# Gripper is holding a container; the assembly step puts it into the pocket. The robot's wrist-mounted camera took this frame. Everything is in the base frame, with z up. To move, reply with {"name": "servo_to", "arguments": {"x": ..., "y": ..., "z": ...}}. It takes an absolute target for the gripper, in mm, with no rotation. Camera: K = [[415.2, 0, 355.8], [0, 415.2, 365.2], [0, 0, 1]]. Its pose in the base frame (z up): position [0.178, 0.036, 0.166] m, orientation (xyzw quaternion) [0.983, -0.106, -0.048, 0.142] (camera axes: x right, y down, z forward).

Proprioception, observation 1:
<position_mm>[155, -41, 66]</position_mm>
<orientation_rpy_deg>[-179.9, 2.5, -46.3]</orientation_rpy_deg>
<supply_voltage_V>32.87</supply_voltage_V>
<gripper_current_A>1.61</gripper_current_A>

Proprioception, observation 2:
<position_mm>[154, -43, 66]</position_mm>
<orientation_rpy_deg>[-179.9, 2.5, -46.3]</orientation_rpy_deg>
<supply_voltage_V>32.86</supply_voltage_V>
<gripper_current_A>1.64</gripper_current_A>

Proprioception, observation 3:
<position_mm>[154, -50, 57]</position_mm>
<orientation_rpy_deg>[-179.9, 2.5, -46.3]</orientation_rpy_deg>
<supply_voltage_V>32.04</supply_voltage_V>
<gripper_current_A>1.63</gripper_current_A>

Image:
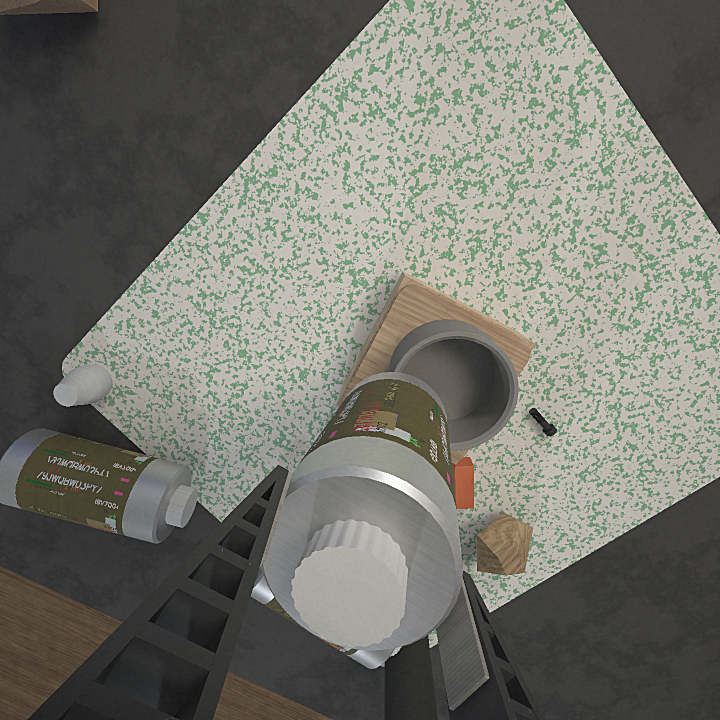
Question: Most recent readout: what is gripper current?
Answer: 1.63 A

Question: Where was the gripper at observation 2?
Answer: [154, -43, 66]

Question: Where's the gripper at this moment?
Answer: [154, -50, 57]

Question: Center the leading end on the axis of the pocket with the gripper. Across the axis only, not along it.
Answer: {"name": "servo_to", "arguments": {"x": 191, "y": -41, "z": 57}}
